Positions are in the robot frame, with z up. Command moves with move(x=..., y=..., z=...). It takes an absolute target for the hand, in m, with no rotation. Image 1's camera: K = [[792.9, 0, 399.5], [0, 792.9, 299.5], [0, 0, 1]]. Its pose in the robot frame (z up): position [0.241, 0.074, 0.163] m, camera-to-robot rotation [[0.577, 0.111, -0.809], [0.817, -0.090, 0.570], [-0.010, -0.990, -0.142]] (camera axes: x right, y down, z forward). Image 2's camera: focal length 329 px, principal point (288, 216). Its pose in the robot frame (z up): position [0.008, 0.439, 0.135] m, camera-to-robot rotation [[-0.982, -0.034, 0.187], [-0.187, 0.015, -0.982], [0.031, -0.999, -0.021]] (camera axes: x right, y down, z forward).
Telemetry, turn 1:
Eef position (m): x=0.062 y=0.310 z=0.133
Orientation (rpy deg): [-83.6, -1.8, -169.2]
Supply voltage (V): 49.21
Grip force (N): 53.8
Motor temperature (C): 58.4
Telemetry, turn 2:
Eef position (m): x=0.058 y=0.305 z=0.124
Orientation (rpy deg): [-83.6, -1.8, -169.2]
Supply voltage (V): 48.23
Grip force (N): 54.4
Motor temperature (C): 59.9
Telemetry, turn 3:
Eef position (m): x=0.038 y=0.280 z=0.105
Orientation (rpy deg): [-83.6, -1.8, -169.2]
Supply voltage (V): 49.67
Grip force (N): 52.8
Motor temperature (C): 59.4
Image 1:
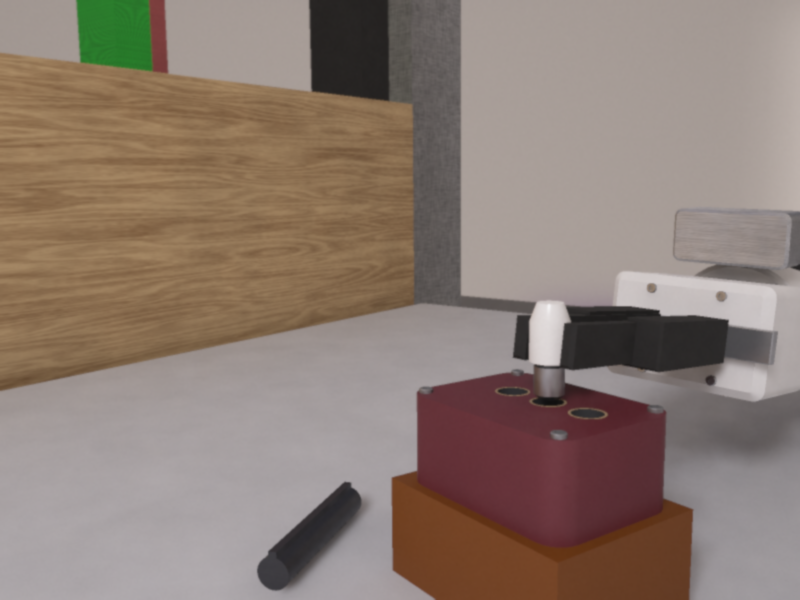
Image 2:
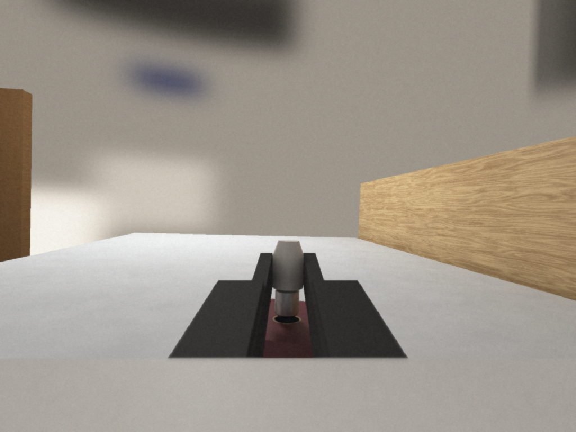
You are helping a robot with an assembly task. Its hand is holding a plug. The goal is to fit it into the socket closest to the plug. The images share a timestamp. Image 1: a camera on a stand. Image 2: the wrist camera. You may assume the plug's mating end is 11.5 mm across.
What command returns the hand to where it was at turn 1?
move(x=0.062, y=0.310, z=0.133)
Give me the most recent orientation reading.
[-83.6, -1.8, -169.2]
